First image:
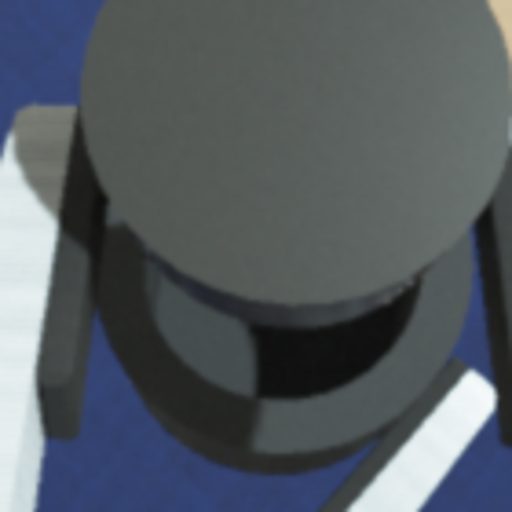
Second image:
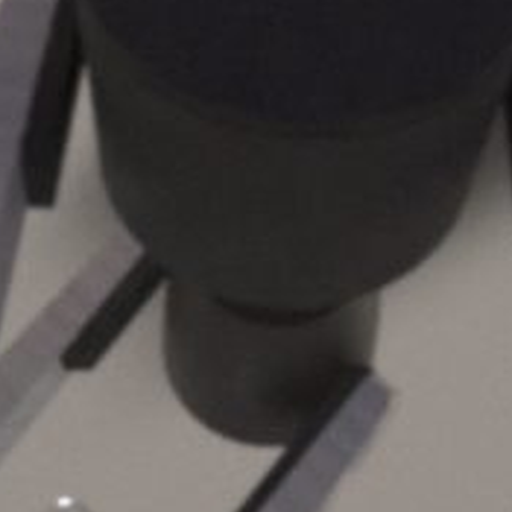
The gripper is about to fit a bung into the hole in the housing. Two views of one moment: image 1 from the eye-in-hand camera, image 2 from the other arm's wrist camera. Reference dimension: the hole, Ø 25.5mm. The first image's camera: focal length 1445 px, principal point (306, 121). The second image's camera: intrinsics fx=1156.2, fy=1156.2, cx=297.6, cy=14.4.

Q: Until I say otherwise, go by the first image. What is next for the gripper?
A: It's lined up and straight, so guide it straight in.
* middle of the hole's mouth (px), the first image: (282, 258)
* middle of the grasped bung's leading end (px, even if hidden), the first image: (287, 193)
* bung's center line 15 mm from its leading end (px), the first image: (294, 135)
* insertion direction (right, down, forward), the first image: [-0.04, 0.30, 0.95]
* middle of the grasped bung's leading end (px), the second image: (278, 245)
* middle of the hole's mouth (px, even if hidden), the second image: (287, 132)
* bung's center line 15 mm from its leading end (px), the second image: (272, 306)
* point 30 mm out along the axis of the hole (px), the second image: (272, 281)
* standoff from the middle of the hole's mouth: 21.6 mm
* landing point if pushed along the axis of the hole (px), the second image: (290, 131)
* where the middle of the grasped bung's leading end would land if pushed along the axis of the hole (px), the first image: (281, 255)
